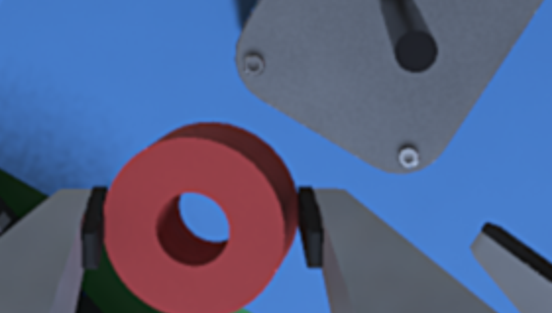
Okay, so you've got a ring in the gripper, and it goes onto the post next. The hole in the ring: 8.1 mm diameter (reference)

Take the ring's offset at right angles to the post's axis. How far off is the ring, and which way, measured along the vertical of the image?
10.4 mm toward the bottom
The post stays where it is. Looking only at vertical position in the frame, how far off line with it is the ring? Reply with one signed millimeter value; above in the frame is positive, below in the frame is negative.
-10.4 mm
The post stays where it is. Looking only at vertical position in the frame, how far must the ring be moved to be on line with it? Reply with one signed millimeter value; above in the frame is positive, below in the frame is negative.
+10.4 mm
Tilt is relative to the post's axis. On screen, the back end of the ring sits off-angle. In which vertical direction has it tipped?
Up
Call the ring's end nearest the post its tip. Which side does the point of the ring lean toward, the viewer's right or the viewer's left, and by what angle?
The viewer's right, 8°
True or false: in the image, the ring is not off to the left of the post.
False
